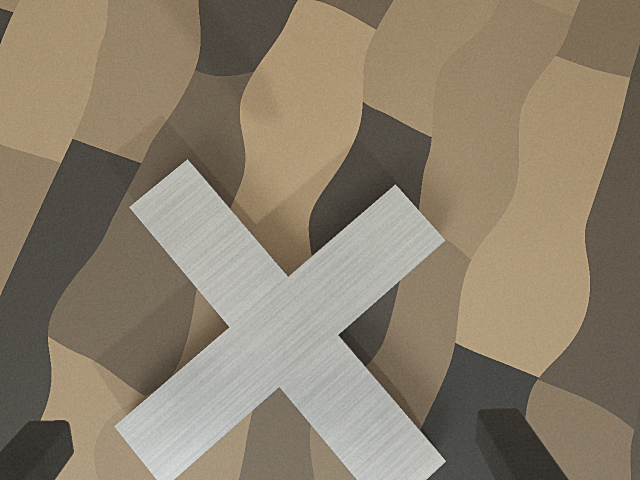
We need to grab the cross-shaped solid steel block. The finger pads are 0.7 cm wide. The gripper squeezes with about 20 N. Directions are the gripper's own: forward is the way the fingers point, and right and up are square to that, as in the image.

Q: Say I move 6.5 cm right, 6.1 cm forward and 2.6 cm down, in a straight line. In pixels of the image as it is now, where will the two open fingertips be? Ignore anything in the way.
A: (337, 392) and (594, 385)

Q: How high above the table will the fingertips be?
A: -0.4 cm

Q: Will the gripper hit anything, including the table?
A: Yes.
